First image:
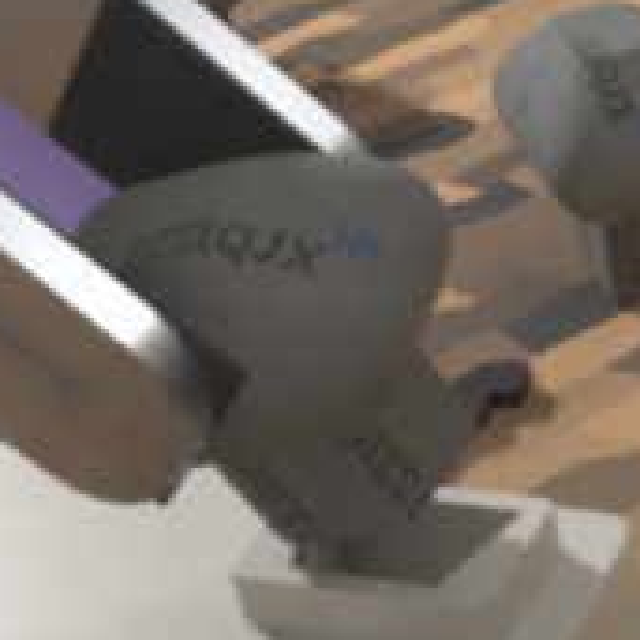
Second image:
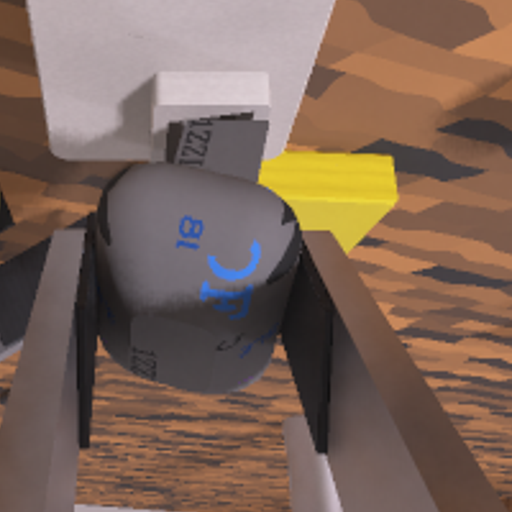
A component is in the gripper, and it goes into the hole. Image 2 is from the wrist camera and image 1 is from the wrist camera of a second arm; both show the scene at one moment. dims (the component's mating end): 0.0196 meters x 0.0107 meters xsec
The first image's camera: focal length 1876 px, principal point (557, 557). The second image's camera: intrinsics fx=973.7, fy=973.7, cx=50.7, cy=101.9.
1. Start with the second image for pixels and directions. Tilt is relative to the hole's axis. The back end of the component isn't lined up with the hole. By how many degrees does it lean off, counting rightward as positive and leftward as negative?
-13°
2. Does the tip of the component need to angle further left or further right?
Further left
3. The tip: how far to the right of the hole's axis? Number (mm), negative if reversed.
2.1
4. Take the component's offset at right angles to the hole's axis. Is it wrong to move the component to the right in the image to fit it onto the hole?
Yes
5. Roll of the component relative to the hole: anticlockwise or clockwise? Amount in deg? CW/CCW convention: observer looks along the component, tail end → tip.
1 deg anticlockwise
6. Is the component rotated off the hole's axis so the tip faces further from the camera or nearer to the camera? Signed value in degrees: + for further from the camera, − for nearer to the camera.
17
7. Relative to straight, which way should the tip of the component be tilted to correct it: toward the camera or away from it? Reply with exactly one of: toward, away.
toward
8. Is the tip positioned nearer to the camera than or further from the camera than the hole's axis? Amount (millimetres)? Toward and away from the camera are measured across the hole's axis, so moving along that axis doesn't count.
2.1 mm nearer
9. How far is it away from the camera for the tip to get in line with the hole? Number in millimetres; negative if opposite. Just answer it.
2.1
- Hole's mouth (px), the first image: (390, 536)
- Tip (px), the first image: (370, 490)
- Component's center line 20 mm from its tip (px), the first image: (231, 327)
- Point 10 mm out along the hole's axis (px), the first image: (365, 438)
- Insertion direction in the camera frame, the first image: [0.15, 0.79, 0.59]
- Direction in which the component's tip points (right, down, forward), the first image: [0.48, 0.61, 0.63]
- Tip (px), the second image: (222, 157)
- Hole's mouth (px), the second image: (206, 143)
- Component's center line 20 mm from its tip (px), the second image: (191, 276)
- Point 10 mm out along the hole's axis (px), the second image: (209, 210)
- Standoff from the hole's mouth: 3.1 mm
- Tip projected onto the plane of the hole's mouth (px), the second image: (221, 137)
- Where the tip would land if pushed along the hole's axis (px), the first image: (377, 520)
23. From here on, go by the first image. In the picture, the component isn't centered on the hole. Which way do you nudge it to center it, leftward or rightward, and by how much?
Rightward, 0.7 mm
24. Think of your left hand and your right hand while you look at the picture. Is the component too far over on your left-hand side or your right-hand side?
It's too far over on the left-hand side.
